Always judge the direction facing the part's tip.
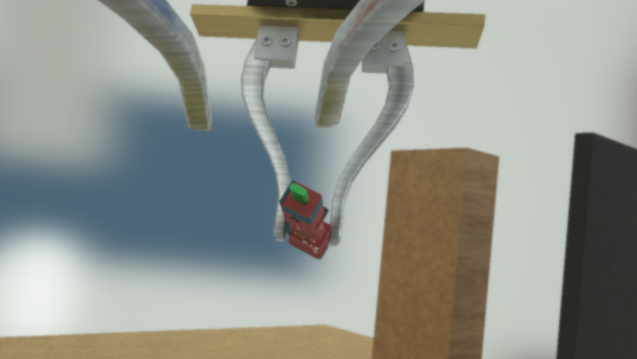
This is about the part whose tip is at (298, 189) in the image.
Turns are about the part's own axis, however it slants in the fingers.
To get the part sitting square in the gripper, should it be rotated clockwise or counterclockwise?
counterclockwise
